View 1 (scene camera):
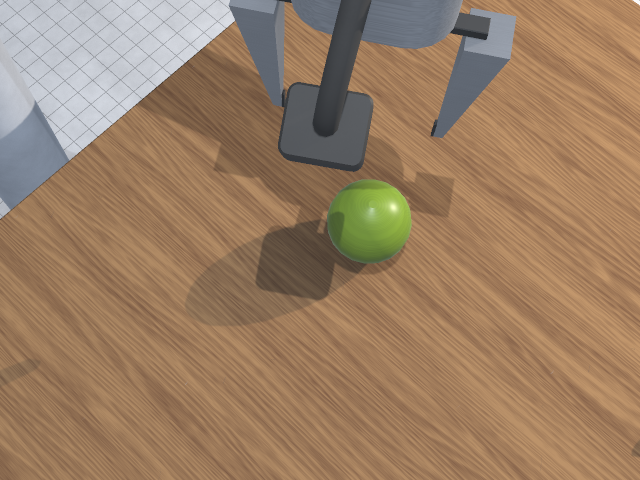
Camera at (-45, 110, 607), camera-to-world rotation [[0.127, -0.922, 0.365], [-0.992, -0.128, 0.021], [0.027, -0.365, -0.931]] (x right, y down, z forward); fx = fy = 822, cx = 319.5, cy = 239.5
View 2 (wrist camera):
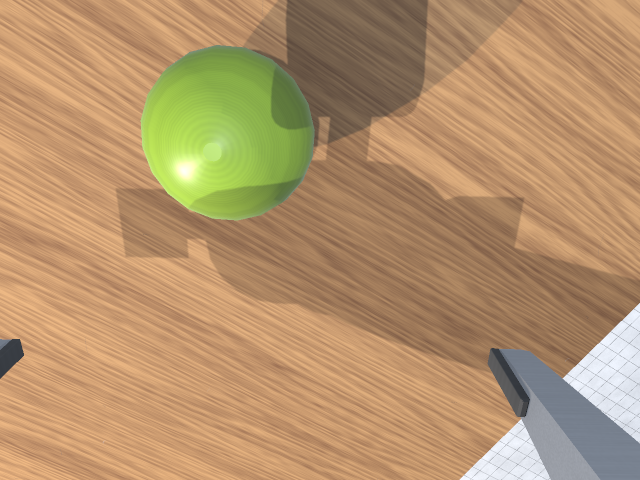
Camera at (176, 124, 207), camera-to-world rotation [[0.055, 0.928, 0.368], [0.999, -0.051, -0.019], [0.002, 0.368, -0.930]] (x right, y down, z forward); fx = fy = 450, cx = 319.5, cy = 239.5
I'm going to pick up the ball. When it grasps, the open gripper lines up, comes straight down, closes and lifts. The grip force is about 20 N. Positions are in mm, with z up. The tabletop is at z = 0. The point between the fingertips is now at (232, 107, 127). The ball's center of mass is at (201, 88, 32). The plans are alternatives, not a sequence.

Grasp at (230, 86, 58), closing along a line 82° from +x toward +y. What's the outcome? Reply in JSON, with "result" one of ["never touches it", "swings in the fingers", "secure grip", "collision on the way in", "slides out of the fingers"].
{"result": "never touches it"}

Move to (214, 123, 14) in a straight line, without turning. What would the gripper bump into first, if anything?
The ball

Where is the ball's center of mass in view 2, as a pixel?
(230, 136)

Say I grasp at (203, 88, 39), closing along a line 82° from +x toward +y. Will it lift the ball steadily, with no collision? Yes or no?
Yes

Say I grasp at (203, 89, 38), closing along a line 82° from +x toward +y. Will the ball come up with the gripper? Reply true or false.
true

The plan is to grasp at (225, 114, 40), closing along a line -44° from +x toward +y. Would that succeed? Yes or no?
No

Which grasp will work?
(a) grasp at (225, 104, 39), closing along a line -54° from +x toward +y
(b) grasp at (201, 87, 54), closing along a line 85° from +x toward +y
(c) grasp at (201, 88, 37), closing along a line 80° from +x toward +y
(c)

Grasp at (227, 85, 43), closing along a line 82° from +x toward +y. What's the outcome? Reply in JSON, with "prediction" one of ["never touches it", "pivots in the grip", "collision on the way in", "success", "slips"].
{"prediction": "slips"}

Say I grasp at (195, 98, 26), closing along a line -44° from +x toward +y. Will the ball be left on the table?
No.

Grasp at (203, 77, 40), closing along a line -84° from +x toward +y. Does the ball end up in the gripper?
Yes.

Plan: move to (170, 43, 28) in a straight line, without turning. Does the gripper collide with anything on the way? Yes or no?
Yes
